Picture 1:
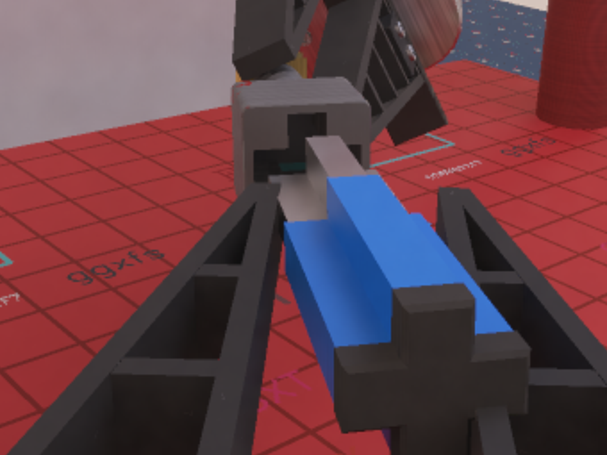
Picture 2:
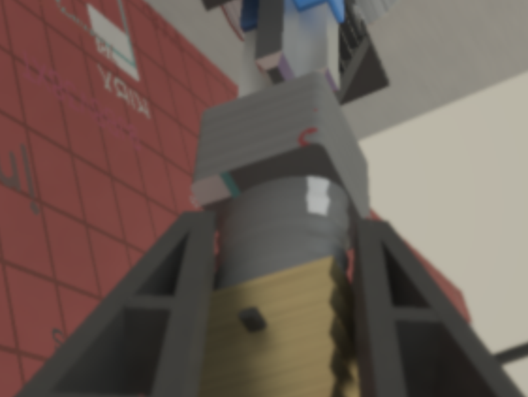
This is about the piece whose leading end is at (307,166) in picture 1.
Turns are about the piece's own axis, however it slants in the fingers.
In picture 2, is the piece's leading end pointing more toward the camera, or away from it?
Away
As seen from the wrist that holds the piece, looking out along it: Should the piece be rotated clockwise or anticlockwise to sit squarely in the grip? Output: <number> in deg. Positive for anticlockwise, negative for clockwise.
-26.1
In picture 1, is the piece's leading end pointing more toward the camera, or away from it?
Toward
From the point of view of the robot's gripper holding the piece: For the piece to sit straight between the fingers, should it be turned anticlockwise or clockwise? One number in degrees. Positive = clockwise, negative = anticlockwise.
+26.1
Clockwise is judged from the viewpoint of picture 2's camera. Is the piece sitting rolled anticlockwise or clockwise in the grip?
Anticlockwise
